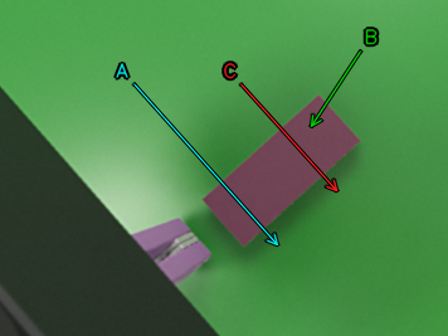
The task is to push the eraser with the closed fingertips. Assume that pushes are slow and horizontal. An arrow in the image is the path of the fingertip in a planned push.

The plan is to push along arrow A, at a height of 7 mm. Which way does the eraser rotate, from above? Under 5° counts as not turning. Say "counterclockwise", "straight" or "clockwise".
counterclockwise
